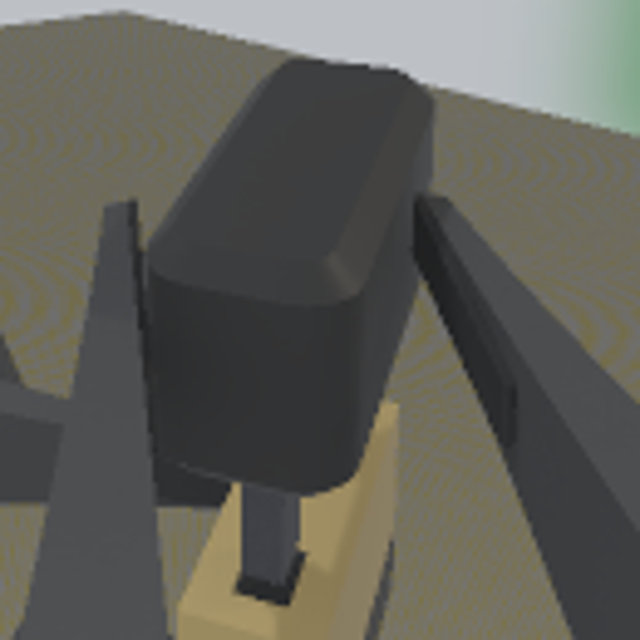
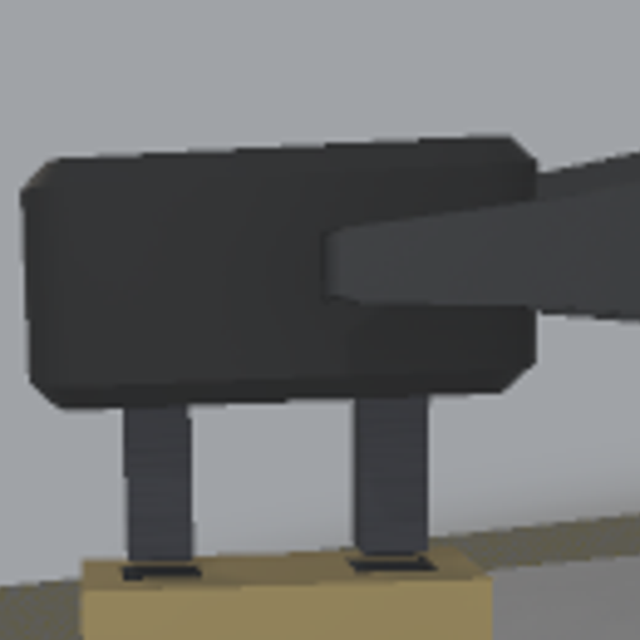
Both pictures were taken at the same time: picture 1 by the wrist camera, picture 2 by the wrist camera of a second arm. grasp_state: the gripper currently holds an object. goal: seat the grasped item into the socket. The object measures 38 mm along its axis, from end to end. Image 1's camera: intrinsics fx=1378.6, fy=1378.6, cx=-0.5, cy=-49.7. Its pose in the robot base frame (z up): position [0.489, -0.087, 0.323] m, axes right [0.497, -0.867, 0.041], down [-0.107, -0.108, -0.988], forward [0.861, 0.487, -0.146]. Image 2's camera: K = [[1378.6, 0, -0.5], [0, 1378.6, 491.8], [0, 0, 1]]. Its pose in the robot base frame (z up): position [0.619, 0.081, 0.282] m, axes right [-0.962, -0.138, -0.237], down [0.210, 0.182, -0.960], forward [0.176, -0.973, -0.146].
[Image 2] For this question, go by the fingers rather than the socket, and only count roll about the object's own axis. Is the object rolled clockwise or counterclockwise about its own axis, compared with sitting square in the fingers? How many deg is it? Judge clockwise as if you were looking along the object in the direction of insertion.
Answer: 23 degrees clockwise

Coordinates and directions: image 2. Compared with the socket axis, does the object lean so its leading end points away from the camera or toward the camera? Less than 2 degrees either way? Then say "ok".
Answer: ok

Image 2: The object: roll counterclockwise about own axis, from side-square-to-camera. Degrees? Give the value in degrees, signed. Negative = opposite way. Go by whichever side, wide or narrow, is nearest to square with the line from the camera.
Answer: 7
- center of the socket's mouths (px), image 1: (298, 497)
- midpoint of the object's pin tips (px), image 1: (299, 486)
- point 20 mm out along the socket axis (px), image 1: (301, 326)
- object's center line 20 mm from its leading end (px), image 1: (301, 314)
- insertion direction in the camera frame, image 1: [0.06, 0.95, 0.31]
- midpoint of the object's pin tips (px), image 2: (274, 556)
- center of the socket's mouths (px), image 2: (275, 568)
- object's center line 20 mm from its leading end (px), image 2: (271, 348)
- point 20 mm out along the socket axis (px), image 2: (272, 362)
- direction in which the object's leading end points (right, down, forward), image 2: [0.05, 0.98, 0.18]
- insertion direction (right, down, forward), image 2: [0.05, 0.98, 0.18]
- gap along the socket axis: 1.3 mm
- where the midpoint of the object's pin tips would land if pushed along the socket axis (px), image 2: (274, 568)
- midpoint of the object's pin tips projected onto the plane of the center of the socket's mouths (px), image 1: (298, 496)
